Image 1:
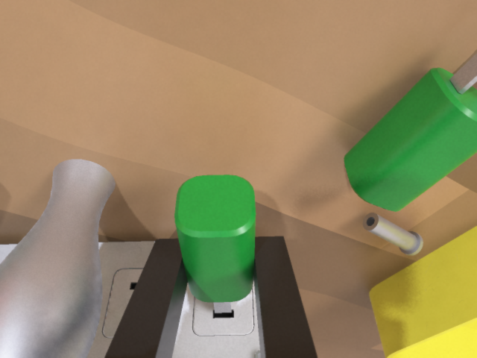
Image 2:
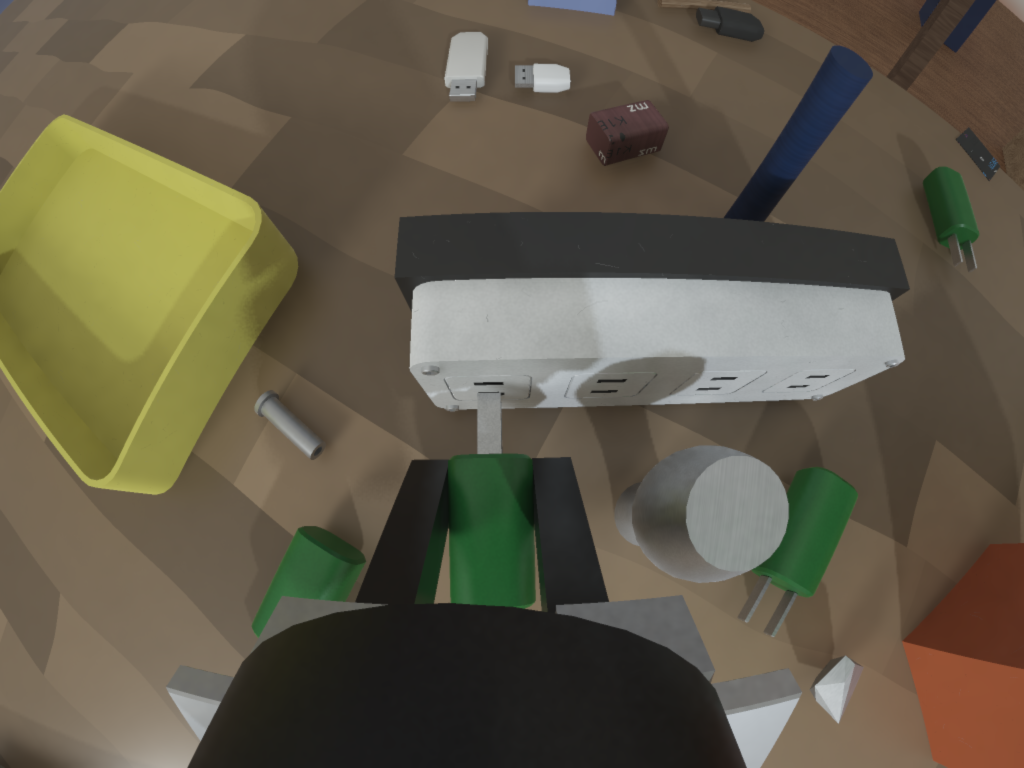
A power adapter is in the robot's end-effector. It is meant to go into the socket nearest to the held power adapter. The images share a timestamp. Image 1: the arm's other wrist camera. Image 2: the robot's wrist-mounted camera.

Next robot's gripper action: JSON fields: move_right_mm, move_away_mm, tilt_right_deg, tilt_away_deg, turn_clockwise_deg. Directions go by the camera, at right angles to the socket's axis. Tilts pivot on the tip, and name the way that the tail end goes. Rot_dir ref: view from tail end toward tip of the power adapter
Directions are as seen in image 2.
{"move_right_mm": 0.0, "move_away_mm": 0.0, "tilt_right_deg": 0, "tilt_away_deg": 0, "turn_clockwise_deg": 0}
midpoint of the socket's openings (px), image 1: [223, 298]
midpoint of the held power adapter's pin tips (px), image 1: [223, 295]
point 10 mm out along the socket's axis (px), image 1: [222, 286]
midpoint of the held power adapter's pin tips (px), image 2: [489, 397]
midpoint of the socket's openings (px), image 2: [489, 389]
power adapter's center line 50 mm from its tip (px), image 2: [493, 573]
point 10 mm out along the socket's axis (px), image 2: [490, 423]
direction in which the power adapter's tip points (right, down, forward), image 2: [-0.02, -0.97, 0.24]
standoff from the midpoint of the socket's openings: 2.4 mm
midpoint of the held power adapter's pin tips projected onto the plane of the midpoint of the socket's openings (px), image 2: [489, 389]
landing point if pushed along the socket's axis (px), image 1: [223, 298]
